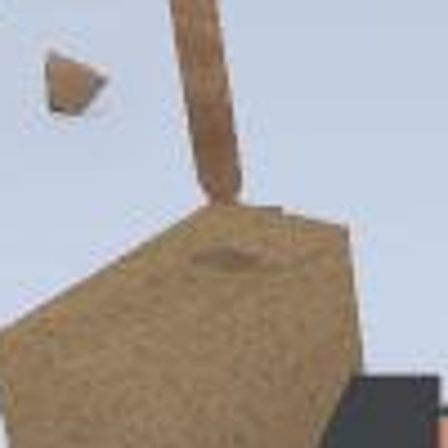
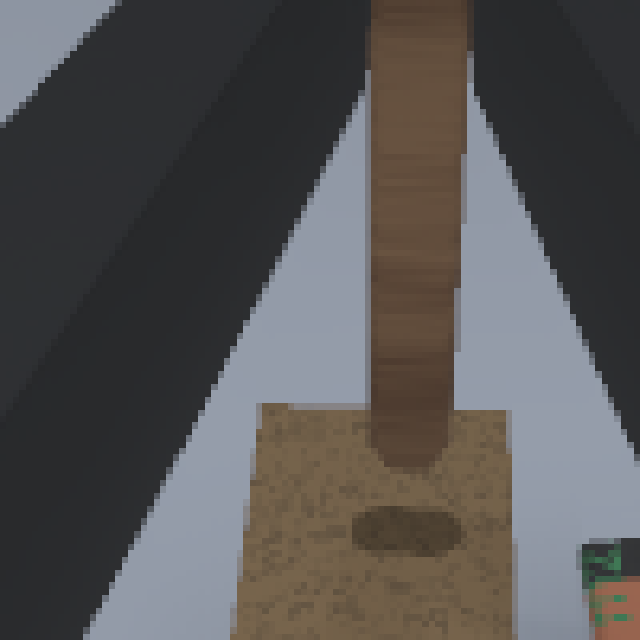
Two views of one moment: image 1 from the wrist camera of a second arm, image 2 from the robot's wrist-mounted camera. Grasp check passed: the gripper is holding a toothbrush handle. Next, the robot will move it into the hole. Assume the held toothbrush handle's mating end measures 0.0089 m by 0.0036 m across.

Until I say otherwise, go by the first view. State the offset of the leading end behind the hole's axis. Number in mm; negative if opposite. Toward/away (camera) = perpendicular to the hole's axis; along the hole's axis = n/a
1.1
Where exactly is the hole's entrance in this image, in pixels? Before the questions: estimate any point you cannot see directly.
[226, 259]
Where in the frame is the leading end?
[223, 201]
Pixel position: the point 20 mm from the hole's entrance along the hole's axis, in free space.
[209, 151]
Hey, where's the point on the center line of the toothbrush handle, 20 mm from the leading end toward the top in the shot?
[206, 90]
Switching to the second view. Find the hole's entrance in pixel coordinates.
[407, 530]
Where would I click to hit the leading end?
[408, 462]
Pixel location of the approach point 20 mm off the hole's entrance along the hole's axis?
[410, 411]
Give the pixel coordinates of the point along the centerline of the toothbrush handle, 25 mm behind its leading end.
[413, 296]
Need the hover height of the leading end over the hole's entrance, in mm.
10.2
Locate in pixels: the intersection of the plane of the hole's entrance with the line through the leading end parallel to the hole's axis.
[406, 520]
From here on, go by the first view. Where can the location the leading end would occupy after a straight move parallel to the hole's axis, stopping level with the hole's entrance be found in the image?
[231, 255]
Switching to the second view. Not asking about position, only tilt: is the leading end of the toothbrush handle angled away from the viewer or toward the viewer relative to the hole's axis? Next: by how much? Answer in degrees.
0 degrees
